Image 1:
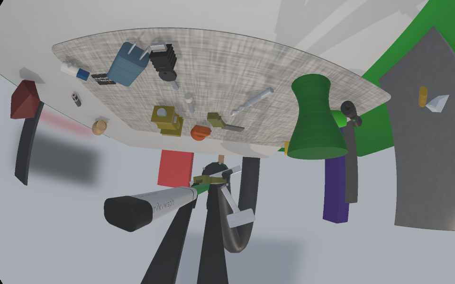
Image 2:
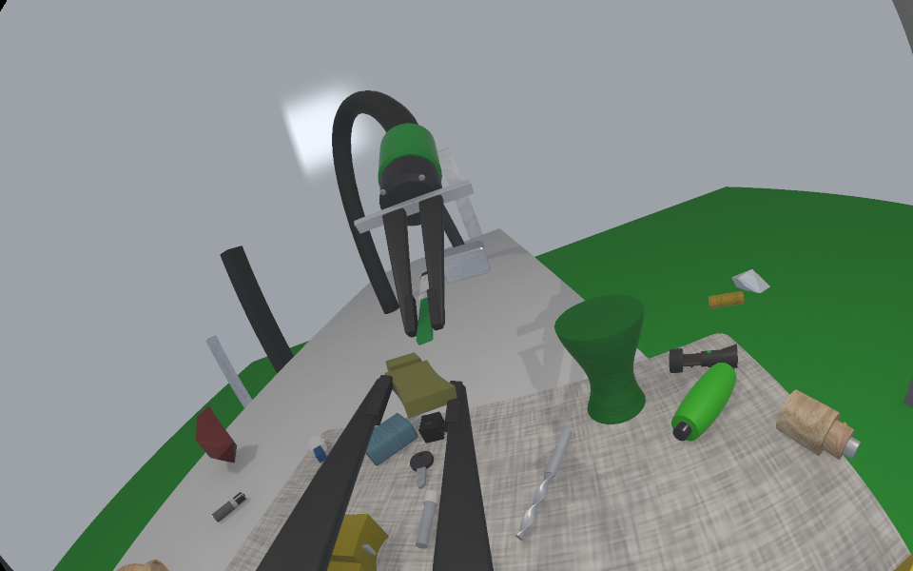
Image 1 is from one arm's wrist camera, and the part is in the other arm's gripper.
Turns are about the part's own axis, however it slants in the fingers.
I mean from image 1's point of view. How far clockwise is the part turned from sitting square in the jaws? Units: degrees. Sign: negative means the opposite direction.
13
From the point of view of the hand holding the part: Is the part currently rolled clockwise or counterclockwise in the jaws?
Counterclockwise
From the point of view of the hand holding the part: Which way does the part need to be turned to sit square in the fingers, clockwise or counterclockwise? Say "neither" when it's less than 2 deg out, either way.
Clockwise
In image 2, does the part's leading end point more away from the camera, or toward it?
Away
